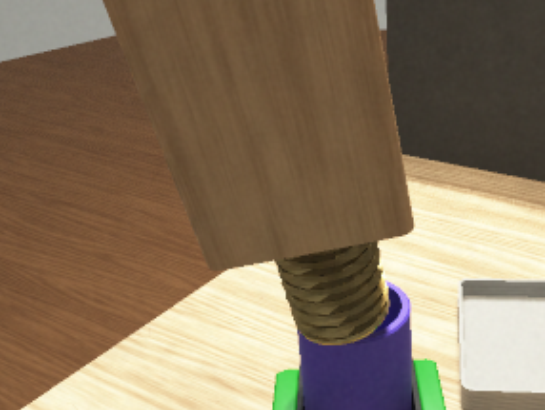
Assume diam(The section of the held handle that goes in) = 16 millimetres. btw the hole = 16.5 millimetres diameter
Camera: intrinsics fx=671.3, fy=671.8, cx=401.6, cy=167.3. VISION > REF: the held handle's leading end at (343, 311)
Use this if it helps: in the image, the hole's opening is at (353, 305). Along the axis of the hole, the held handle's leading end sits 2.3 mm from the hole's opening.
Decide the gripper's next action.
Tilt the held handle's back end 9° to the right and 7° further from the camera, pivoting on its tip. Shift the held handle 2 mm to the right and 5 mm further from the camera. Then slide it straight in.
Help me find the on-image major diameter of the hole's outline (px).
97
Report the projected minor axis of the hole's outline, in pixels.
56
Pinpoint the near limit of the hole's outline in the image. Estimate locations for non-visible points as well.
(355, 336)
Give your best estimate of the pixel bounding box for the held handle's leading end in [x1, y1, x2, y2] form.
[299, 281, 387, 345]
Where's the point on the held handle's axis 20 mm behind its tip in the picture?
(316, 212)
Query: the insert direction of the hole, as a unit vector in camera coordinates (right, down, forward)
[0.02, 0.92, 0.40]
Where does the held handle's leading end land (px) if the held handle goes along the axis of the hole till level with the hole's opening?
(344, 323)
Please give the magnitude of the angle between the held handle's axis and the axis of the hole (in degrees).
11
